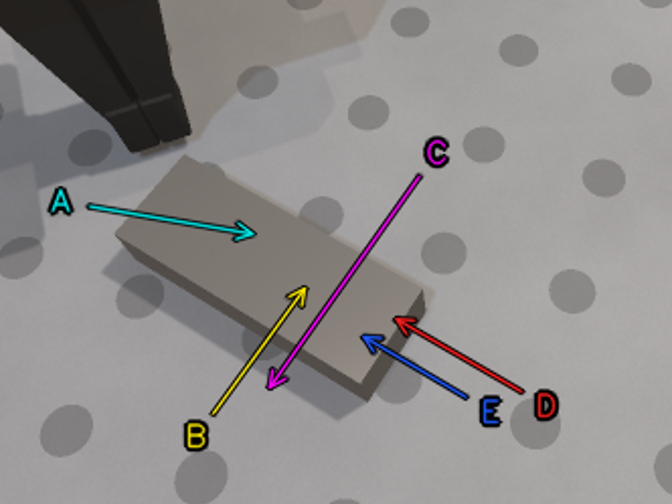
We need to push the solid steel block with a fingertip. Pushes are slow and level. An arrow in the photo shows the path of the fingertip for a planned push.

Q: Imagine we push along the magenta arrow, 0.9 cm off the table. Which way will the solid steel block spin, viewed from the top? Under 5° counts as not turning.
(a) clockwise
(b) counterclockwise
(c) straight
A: a
